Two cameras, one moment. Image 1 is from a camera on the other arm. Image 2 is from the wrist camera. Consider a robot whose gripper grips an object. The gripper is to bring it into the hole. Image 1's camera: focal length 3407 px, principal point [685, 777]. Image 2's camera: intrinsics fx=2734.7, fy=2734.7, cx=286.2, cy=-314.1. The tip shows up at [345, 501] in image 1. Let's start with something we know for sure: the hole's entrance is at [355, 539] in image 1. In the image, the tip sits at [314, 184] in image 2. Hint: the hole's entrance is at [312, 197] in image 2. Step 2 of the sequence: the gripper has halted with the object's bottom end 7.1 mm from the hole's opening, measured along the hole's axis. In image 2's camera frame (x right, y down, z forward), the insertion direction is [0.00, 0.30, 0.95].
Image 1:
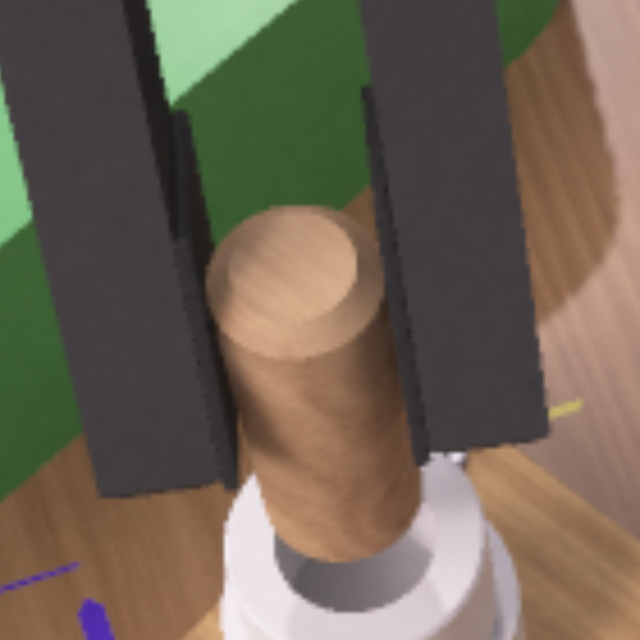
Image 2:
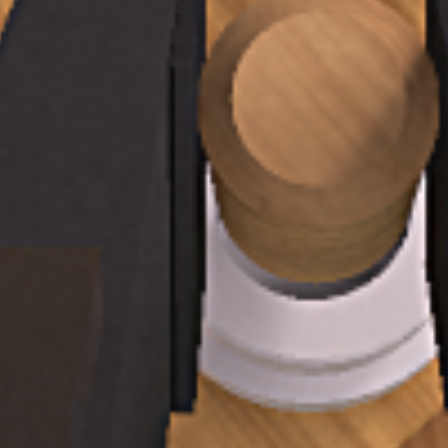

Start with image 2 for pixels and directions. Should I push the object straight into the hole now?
Yes. It's lined up and straight, so push it straight in.
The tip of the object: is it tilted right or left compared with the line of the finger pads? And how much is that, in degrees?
0 degrees
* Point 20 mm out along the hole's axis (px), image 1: [329, 427]
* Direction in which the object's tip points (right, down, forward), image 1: [0.02, 0.40, 0.92]
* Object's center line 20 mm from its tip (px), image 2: [316, 143]
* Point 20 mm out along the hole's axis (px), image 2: [315, 158]
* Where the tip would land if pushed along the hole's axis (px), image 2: [313, 197]
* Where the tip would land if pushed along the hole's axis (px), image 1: [354, 539]
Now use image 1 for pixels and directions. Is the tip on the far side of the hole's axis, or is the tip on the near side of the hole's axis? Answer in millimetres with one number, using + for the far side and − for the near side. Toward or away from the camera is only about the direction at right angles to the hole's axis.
0.0
